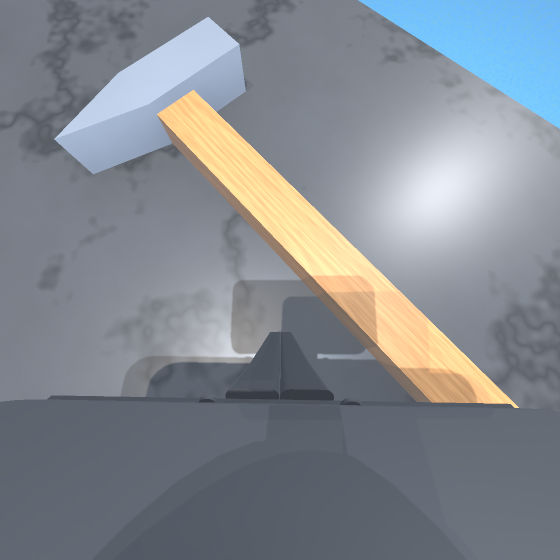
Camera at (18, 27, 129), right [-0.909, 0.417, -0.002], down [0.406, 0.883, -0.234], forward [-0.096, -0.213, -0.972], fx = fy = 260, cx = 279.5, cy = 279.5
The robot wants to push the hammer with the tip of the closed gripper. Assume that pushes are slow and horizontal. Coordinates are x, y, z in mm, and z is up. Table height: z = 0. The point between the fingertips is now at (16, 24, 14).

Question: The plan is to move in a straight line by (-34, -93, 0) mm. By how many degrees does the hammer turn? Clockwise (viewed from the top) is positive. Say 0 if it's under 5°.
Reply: -30

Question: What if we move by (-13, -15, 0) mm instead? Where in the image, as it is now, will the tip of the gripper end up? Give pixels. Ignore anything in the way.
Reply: (292, 291)

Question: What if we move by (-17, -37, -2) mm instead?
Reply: (279, 247)
